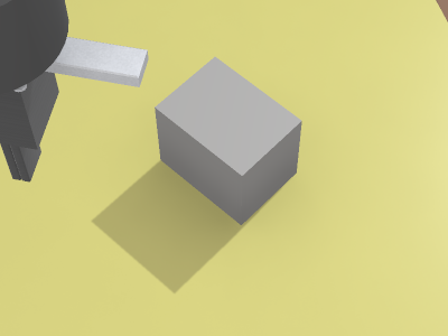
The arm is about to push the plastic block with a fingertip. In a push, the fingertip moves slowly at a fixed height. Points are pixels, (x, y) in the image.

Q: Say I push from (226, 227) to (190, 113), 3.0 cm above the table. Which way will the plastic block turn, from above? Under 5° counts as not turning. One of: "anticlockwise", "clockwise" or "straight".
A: clockwise
